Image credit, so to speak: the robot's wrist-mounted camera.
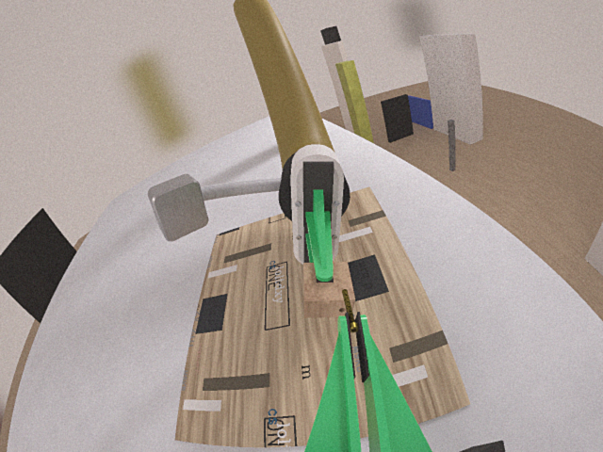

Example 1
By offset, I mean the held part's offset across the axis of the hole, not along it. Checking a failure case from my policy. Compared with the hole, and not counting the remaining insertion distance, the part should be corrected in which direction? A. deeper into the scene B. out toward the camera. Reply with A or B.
A
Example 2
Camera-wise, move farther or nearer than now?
Farther
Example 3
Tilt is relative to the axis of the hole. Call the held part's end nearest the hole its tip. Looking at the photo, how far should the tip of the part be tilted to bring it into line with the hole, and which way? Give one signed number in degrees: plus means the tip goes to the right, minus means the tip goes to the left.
3°
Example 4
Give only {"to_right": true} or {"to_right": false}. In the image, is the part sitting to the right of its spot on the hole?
{"to_right": true}
